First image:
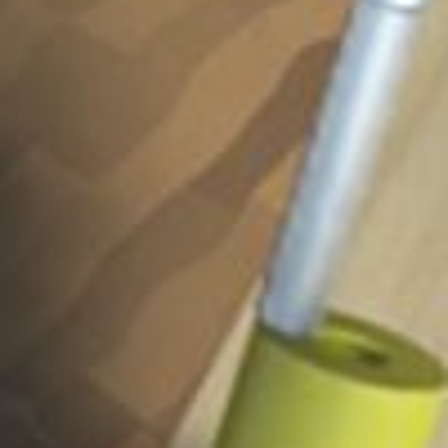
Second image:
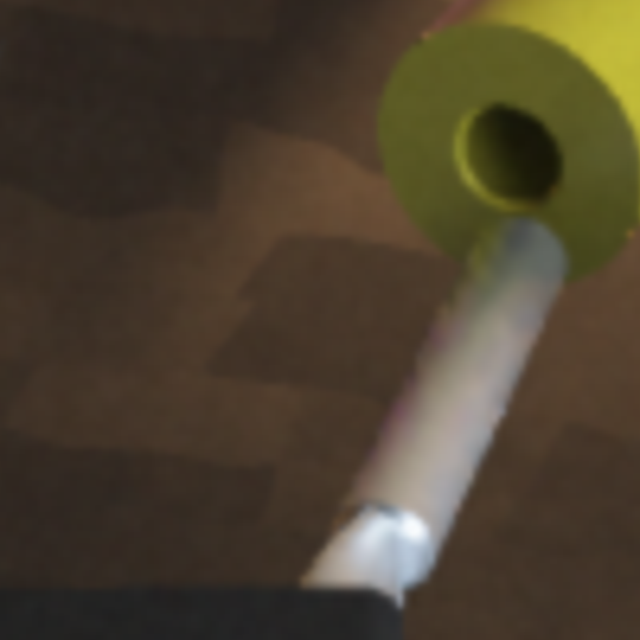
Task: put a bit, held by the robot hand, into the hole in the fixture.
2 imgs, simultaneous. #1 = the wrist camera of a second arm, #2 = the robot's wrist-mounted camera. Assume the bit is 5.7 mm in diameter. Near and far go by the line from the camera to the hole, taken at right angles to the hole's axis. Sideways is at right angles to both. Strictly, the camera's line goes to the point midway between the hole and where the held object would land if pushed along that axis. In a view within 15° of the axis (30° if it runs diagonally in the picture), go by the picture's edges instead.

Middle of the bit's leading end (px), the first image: (285, 322)
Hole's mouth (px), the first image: (353, 347)
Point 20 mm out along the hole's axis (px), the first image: (430, 125)
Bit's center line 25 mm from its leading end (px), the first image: (373, 51)
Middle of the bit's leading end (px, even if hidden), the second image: (522, 254)
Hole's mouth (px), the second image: (508, 158)
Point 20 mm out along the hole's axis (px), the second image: (359, 328)
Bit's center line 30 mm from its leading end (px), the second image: (378, 551)
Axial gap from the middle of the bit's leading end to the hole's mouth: 0.5 mm
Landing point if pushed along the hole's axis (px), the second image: (526, 250)
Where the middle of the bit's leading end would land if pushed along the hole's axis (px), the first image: (284, 327)
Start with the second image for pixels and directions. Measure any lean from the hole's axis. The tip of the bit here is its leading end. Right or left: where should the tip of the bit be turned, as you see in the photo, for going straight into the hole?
right
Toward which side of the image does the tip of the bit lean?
Left
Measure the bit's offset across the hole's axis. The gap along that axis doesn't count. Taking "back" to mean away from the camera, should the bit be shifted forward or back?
forward
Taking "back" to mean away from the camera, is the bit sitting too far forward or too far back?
too far back
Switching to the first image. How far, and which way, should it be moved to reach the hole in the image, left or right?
6.0 mm right
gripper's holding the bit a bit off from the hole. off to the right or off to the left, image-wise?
to the left
